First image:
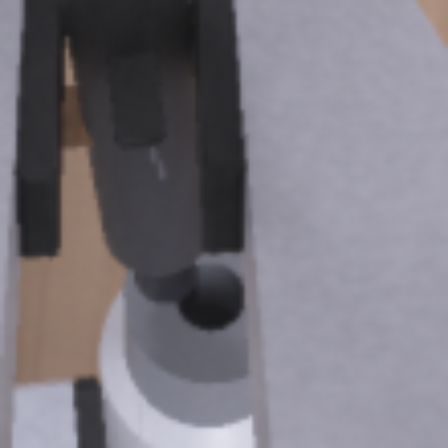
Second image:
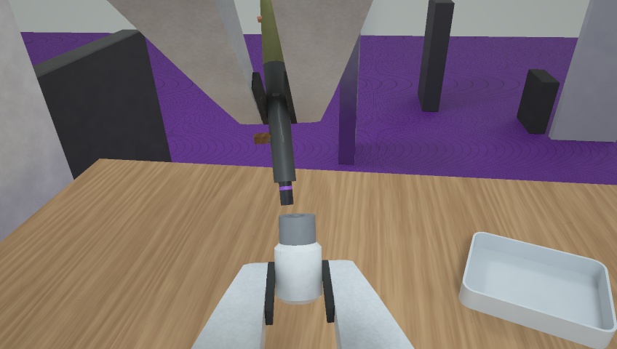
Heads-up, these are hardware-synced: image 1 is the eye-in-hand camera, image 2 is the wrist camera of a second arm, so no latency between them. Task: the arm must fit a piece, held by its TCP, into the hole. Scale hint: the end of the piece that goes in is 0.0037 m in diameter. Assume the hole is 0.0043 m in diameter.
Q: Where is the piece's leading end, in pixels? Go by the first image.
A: [166, 275]
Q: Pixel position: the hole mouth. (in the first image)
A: [210, 296]
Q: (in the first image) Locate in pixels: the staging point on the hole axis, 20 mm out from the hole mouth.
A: [219, 153]
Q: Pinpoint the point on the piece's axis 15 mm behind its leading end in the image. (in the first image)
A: [147, 152]
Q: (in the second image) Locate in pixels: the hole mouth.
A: [296, 215]
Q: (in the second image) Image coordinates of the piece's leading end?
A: [287, 204]
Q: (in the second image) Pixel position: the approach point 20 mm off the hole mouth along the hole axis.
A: [294, 145]
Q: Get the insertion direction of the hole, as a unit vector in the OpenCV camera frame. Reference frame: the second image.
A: [0.03, 1.00, 0.02]
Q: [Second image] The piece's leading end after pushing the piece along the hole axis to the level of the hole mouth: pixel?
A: [287, 215]
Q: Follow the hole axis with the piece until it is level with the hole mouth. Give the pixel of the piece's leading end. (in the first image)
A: [165, 294]
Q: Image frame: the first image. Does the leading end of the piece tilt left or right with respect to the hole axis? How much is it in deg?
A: 4 degrees right
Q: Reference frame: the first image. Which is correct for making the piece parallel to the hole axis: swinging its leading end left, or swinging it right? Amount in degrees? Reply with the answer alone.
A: 4 degrees left
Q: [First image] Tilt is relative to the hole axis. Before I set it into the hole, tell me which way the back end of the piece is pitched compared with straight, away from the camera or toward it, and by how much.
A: Away from the camera by 3°
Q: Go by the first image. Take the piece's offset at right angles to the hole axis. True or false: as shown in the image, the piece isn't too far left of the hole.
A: False
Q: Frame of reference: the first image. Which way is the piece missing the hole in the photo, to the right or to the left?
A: It's missing it to the left.
